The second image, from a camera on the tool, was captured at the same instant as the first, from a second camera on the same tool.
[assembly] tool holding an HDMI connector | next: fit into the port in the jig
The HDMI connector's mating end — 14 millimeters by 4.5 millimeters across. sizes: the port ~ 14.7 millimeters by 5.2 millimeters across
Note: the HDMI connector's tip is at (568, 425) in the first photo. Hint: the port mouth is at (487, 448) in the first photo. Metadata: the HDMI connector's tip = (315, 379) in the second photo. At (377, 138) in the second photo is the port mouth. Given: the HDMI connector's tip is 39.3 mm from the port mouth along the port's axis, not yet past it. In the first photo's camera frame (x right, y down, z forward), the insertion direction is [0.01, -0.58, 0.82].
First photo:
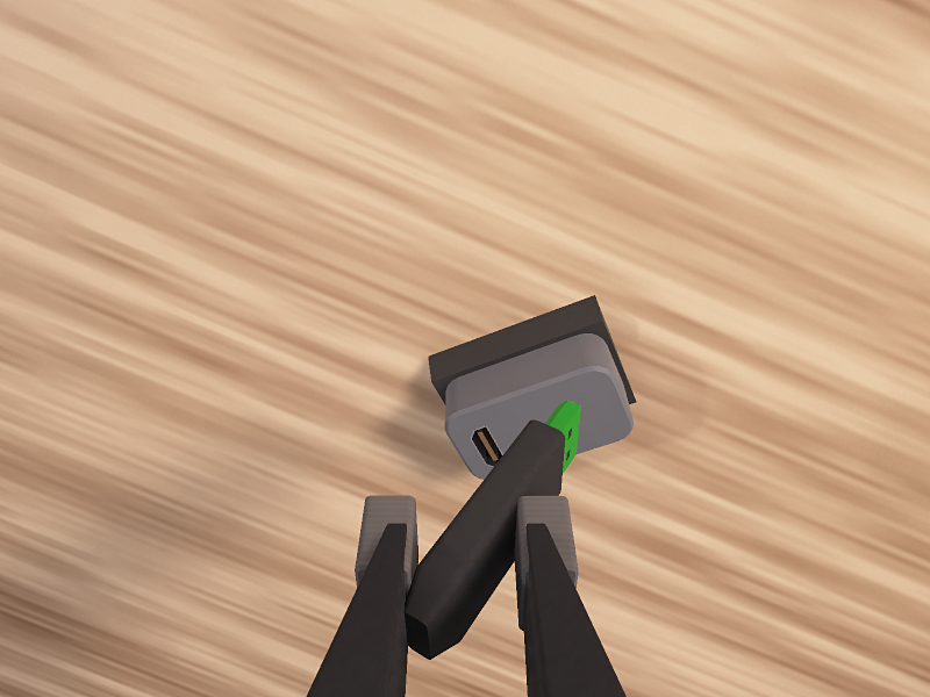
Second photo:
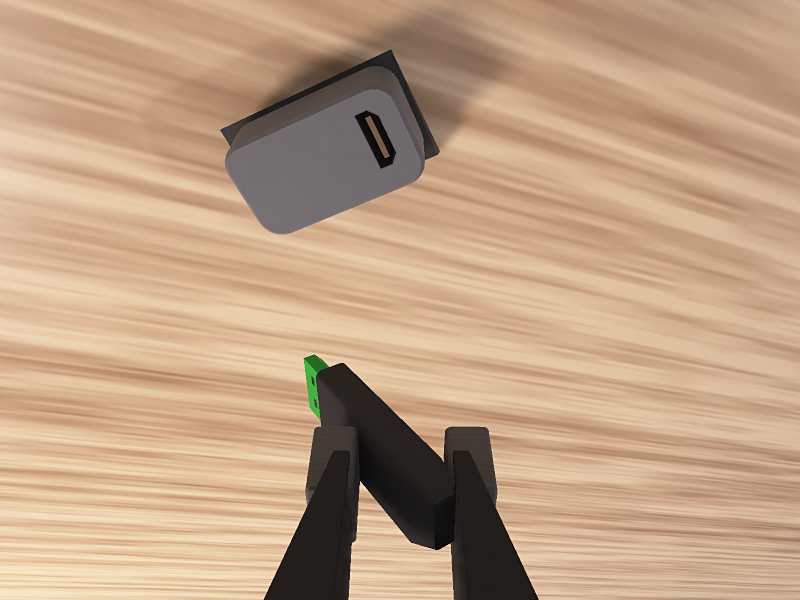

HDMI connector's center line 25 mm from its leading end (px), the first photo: (503, 516)
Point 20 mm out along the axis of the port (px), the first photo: (489, 503)
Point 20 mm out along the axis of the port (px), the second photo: (374, 173)
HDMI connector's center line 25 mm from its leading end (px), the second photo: (369, 439)
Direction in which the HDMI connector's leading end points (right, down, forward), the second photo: [-0.53, -0.39, 0.75]
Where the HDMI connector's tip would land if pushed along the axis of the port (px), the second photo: (330, 284)
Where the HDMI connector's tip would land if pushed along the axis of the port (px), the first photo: (550, 315)
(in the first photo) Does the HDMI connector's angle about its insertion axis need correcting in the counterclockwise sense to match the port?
Yes.
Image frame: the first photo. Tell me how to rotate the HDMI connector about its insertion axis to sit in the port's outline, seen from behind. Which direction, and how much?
Counterclockwise, 24 degrees
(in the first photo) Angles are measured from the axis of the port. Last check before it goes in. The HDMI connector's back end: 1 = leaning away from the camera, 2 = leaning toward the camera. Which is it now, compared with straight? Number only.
1
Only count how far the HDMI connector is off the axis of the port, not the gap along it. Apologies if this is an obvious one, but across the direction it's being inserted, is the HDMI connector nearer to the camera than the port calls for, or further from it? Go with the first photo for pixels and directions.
nearer
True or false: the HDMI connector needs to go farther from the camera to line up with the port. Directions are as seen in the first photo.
True
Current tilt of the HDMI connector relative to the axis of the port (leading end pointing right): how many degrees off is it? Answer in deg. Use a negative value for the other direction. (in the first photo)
+33
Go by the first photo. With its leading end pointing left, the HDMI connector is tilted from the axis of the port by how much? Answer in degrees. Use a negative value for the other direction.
-33
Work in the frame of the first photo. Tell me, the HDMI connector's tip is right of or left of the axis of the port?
Right
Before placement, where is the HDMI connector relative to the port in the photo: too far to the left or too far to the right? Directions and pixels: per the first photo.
It's too far to the right.
